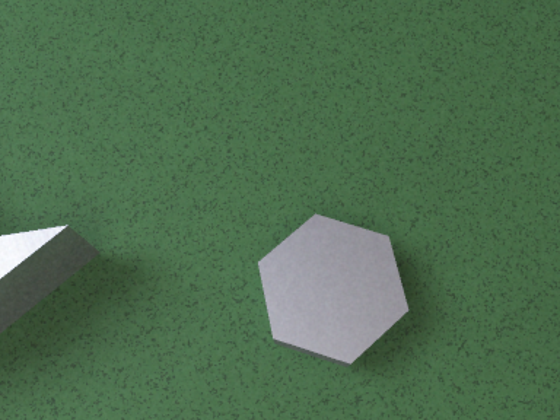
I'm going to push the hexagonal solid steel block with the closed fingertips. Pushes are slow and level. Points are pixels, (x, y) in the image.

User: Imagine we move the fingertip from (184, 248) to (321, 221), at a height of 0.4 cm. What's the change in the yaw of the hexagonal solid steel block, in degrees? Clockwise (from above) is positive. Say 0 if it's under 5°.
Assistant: 9
